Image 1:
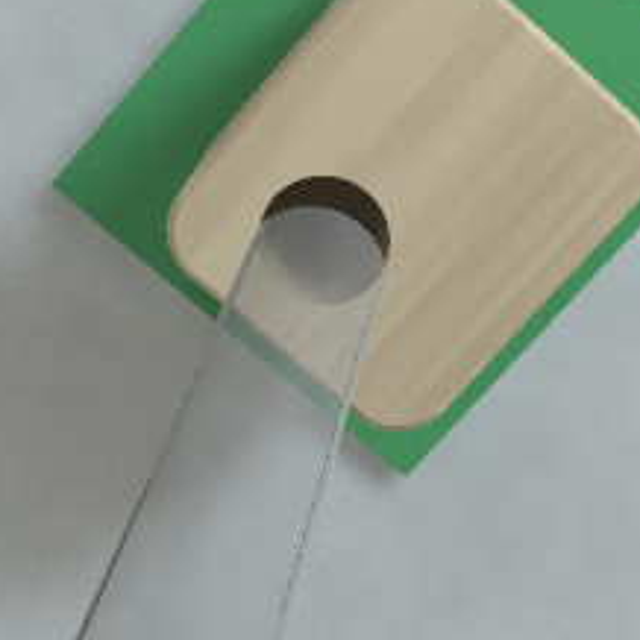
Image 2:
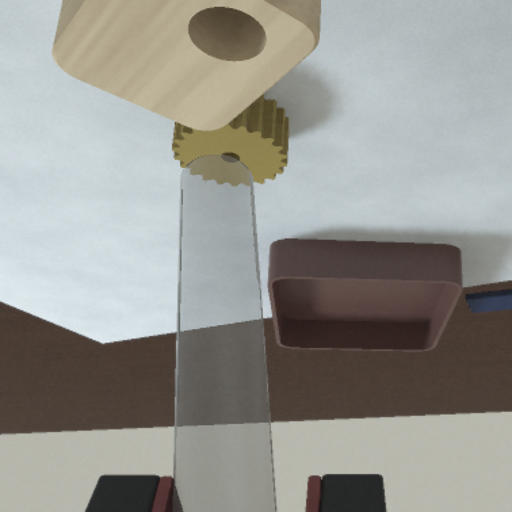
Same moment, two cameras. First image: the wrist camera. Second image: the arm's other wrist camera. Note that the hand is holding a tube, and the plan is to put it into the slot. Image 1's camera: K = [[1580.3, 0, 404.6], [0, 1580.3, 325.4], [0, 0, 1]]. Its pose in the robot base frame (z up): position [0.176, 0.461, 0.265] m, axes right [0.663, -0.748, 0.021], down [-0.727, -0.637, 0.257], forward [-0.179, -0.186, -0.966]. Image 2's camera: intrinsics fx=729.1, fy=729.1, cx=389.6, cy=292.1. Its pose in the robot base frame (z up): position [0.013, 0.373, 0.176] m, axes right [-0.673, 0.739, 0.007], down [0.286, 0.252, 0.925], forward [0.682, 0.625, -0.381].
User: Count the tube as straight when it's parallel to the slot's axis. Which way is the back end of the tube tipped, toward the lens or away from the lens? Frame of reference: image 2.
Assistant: Toward the lens
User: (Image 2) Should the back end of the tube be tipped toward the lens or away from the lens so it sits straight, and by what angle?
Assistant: Away from the lens, 19.2°
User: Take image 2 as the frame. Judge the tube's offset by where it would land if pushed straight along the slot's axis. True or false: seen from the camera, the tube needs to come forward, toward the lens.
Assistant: True
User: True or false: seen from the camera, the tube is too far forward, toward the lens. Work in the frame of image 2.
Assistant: False
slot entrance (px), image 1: (323, 241)
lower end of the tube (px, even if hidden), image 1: (318, 263)
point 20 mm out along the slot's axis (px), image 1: (318, 274)
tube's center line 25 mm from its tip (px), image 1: (272, 388)
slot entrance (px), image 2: (227, 35)
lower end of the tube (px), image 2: (217, 179)
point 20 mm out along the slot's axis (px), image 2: (220, 105)
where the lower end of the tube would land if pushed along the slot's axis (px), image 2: (229, 50)
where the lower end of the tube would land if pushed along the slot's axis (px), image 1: (326, 205)
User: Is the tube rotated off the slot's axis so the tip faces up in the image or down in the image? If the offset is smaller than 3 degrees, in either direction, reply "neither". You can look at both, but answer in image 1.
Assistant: up
